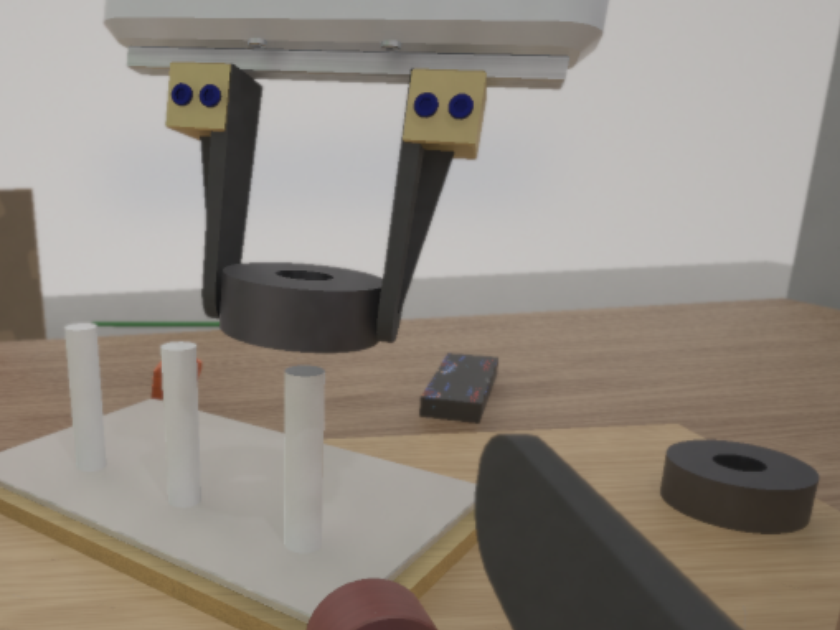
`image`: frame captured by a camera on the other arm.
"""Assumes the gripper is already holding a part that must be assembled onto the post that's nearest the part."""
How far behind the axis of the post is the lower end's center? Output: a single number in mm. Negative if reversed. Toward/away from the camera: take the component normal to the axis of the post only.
-0.8
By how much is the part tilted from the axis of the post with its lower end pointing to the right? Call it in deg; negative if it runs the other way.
-5
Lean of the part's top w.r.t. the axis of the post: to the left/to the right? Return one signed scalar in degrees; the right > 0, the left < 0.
5
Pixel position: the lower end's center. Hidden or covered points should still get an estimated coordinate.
(298, 332)
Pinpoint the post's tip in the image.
(304, 370)
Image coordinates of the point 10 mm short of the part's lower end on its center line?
(302, 297)
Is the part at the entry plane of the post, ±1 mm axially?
no
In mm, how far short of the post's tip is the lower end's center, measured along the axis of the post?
11.6 mm
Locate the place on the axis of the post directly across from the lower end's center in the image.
(304, 331)
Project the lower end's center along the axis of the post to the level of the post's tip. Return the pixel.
(298, 371)
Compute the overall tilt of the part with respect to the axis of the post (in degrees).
5
